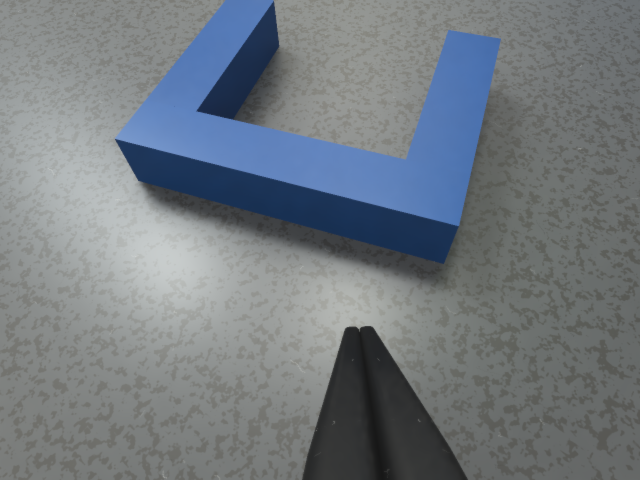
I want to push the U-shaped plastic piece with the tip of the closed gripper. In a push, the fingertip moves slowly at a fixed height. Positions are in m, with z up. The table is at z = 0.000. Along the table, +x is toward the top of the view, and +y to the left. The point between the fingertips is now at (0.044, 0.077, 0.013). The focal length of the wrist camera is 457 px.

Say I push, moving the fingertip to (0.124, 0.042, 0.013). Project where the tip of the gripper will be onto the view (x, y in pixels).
(431, 163)

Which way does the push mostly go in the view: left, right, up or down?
up

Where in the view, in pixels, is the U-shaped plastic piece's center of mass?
(312, 127)

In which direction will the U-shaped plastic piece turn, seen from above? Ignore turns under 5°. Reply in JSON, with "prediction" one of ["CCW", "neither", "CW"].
{"prediction": "CCW"}

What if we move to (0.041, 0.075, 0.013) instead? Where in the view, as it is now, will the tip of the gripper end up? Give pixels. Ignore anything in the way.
(365, 345)
